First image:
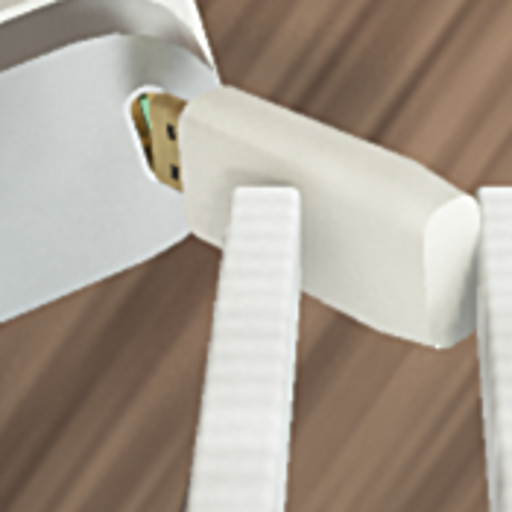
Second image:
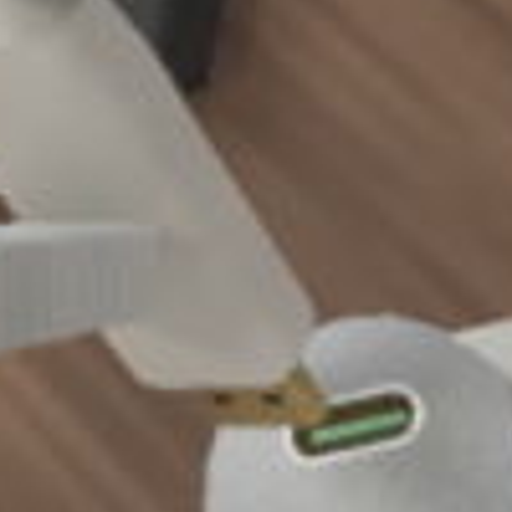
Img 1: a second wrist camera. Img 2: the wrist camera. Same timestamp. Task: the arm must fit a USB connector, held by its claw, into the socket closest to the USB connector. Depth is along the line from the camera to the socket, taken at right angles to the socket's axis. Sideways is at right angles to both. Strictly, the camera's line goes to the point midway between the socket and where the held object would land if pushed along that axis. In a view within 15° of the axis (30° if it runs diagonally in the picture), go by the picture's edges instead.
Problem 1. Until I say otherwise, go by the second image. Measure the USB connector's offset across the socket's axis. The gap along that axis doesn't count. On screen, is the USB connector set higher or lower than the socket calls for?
lower

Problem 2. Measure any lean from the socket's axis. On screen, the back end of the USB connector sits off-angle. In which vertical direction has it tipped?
Up

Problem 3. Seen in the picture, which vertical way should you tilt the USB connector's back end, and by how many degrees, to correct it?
Down, 21°

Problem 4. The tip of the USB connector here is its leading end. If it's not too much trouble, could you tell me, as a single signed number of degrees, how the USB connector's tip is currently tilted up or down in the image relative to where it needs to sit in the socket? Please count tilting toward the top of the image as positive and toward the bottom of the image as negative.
-21°

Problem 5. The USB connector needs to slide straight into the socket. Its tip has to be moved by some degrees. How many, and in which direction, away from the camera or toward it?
15 degrees, away from the camera.

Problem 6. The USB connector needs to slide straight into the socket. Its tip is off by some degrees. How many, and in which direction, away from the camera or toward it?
15 degrees, toward the camera.

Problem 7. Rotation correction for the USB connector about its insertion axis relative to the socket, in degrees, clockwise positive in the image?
-14

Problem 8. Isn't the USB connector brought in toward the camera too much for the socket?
No

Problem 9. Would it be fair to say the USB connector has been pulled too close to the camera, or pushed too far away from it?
pushed
